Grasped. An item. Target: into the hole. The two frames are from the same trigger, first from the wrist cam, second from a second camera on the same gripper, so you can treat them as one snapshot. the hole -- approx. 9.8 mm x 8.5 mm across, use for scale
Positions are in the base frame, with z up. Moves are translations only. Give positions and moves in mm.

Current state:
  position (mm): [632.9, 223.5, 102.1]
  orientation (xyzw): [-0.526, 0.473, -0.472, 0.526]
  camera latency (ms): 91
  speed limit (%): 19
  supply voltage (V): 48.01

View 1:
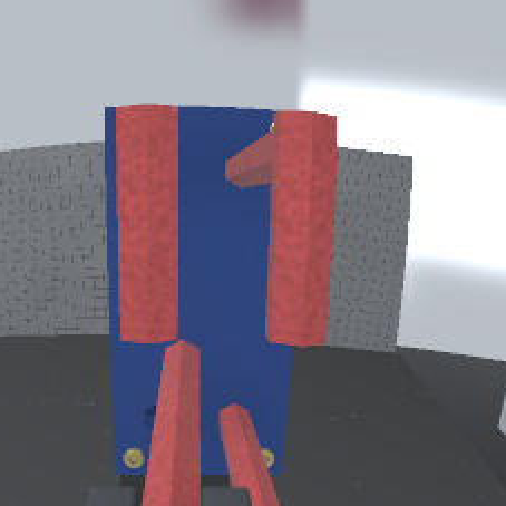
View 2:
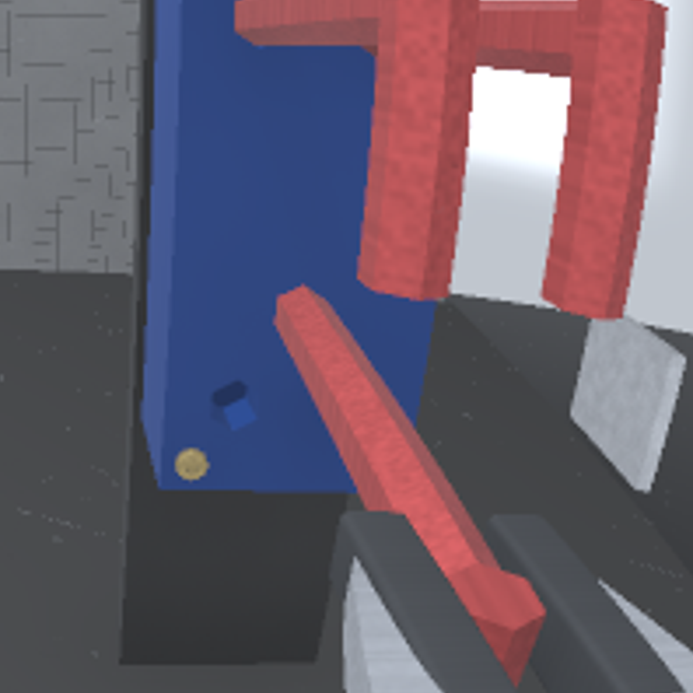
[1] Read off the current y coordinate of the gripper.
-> 223.5 mm
